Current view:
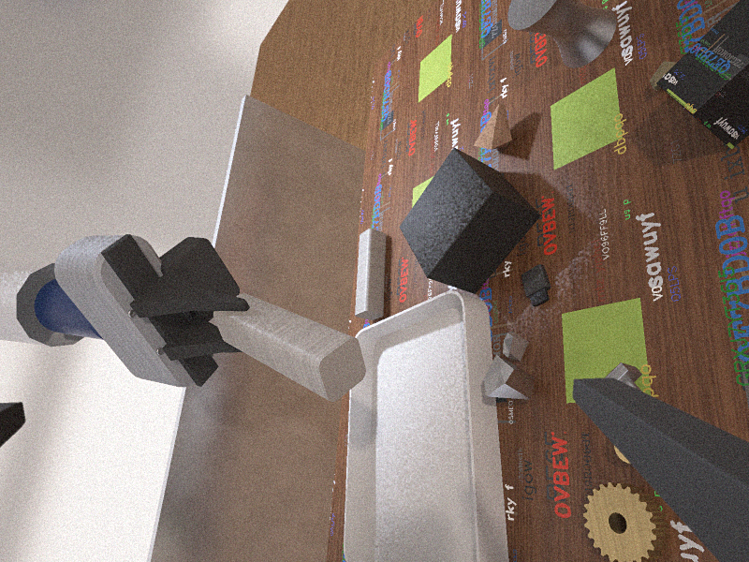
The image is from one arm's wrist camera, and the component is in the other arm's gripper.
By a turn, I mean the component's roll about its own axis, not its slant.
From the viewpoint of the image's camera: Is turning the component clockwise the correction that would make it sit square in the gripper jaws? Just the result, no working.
no

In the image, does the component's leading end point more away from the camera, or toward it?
toward

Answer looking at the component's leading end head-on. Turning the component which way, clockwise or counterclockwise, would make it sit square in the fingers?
counterclockwise
